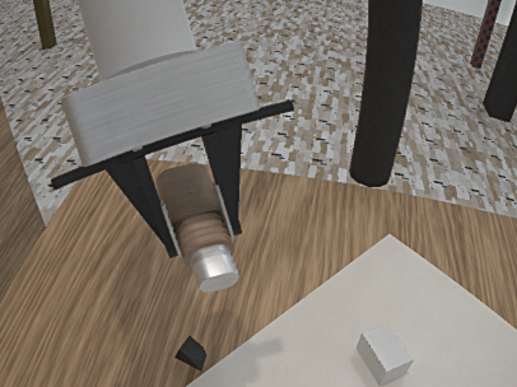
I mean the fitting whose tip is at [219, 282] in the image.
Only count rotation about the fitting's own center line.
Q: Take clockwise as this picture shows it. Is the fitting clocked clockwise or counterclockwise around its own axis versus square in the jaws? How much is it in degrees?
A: clockwise, 9°
